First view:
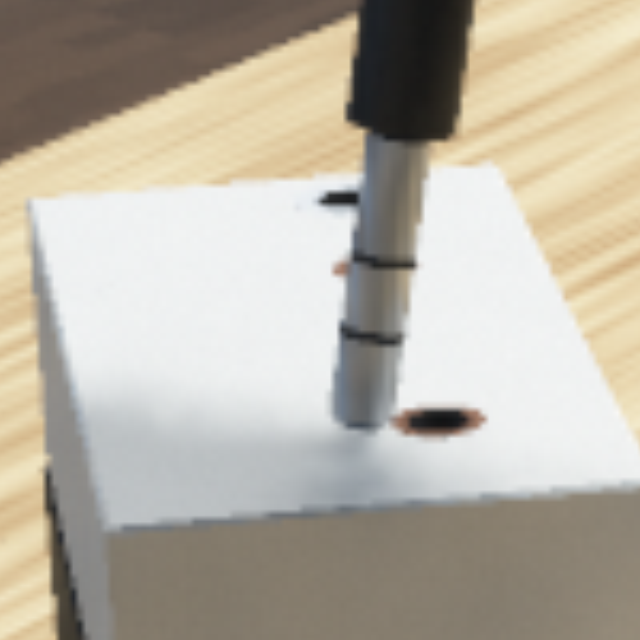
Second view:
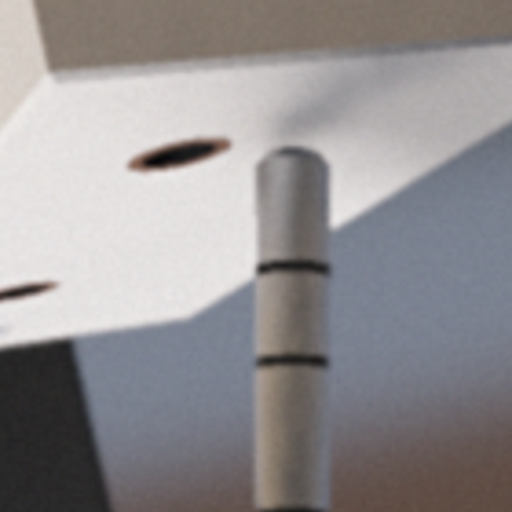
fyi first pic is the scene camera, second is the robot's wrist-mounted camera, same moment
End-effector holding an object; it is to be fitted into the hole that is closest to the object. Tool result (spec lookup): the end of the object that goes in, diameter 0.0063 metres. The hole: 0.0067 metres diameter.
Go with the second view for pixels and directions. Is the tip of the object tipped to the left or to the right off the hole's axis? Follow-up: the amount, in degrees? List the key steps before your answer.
Tip at (292, 153)
20 mm back along its center line: (292, 400)
If it were straight, that would be at (341, 395)
The difference has a component of 48.8 px to the left
At about 11.65 px/mm, that's 48.8 / 11.65 = 4.2 mm
Its rear end leans asin(4.2 / 20) = 12° that way, so its tip points to the right
=> right, 12 degrees
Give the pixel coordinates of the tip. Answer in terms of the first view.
(359, 424)
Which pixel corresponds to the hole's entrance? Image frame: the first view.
(438, 421)
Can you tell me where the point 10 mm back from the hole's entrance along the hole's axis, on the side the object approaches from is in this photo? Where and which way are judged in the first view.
(433, 326)
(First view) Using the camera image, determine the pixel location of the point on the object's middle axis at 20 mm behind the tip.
(387, 226)
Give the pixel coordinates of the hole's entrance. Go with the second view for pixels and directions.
(179, 154)
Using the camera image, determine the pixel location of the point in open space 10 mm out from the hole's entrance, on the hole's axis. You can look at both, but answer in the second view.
(205, 277)
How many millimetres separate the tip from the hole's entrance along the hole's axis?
2.0 mm
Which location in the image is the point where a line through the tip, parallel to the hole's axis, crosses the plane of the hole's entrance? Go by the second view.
(287, 129)
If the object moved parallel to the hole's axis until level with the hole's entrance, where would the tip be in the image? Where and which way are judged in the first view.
(360, 443)
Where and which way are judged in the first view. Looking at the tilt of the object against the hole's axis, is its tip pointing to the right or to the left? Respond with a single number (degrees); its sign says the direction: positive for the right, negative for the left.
-11
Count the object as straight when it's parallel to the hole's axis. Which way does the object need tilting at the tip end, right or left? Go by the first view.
Right
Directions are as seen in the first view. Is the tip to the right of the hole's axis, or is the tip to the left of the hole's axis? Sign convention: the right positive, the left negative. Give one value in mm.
-7.7
